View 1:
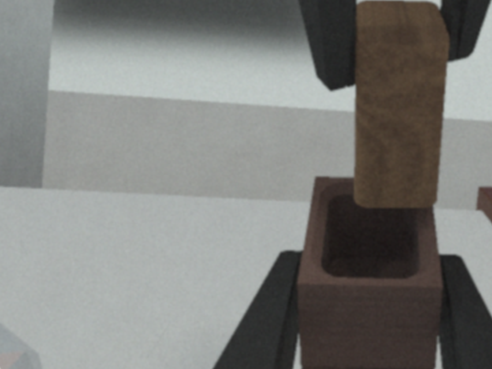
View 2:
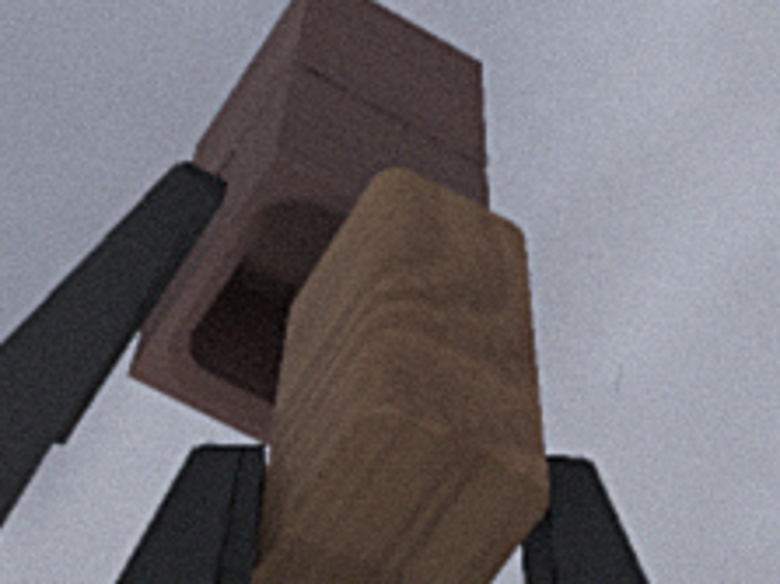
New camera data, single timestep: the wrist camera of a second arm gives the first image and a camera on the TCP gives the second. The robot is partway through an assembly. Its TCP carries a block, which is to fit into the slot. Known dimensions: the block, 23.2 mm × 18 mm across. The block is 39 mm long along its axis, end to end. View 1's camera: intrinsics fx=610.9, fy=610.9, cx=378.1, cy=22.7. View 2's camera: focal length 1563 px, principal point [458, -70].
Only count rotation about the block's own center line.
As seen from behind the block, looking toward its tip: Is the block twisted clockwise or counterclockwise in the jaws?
clockwise
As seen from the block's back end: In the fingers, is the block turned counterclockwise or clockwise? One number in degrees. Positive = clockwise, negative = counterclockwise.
27
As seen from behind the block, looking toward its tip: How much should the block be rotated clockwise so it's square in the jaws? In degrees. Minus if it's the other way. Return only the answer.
-27
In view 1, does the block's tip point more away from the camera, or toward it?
away
